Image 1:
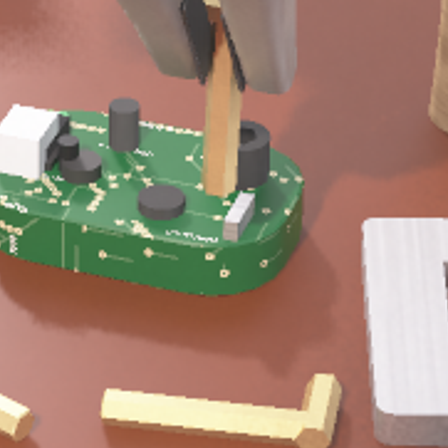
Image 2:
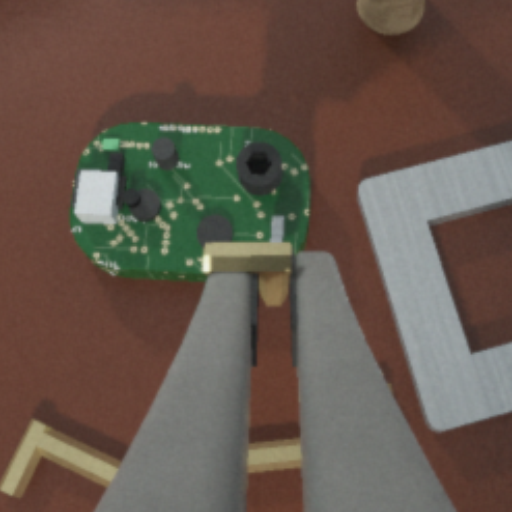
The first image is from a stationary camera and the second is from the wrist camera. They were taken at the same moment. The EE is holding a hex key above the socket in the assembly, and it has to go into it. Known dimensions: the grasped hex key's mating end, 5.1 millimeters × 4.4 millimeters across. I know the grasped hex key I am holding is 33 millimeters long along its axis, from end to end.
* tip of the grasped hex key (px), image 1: (218, 188)
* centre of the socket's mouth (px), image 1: (240, 135)
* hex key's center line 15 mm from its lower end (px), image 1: (223, 102)
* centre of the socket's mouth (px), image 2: (258, 163)
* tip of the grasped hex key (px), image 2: (273, 293)
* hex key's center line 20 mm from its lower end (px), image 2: (274, 272)
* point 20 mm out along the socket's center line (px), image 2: (253, 129)
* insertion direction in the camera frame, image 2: [0.03, 0.42, 0.91]
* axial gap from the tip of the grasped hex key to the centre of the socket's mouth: 7.6 mm
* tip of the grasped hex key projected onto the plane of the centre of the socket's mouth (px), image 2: (275, 301)
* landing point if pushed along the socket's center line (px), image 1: (216, 232)
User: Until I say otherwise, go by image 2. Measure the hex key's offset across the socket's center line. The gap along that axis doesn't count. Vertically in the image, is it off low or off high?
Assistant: Low
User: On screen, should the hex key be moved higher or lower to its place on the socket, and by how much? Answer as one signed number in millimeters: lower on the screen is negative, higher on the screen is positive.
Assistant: +27.5 mm
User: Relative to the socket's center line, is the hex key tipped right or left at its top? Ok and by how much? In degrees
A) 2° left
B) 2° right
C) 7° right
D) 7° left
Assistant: B
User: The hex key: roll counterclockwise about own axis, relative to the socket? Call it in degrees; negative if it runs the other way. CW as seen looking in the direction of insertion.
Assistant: 4
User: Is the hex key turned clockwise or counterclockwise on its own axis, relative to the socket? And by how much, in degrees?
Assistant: counterclockwise, 4°
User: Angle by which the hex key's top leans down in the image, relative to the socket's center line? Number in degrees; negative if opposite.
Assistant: 1
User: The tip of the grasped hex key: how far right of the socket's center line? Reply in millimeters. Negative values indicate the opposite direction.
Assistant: 3.3
